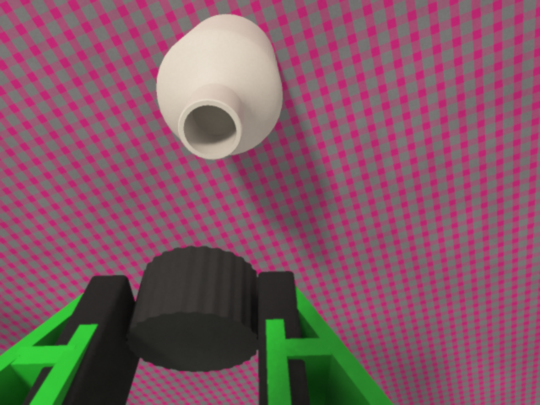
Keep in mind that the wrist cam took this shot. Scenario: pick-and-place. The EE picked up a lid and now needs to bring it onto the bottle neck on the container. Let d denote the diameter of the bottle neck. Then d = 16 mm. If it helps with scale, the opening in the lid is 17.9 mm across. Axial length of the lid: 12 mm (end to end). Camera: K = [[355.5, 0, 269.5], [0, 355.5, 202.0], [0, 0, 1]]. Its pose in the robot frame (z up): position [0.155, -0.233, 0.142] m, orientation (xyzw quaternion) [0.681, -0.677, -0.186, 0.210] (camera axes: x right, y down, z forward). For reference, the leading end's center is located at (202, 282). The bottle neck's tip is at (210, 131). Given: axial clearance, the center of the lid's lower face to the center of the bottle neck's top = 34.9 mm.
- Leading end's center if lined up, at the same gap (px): (186, 208)
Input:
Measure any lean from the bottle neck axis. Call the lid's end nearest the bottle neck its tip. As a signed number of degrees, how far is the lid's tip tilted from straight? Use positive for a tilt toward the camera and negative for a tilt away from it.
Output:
+10°
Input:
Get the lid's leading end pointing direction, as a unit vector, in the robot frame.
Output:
[0.19, 0.01, -0.98]
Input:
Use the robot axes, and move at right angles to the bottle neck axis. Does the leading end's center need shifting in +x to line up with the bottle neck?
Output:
Yes
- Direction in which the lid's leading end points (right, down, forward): [-0.03, -0.68, 0.73]
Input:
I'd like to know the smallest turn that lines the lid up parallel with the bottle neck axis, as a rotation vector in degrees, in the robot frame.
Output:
[0, 11, 0]
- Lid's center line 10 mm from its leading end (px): (196, 331)
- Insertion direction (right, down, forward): [-0.03, -0.54, 0.84]
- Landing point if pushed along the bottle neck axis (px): (218, 190)
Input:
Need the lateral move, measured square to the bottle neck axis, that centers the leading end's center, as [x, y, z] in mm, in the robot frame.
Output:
[17.0, 1.0, 0.0]
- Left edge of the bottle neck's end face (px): (178, 122)
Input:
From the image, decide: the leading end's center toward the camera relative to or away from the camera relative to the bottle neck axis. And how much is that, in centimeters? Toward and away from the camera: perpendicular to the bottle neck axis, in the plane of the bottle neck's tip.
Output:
Away, 1.6 cm
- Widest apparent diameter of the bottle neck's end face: 66 px
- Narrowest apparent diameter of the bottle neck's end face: 59 px
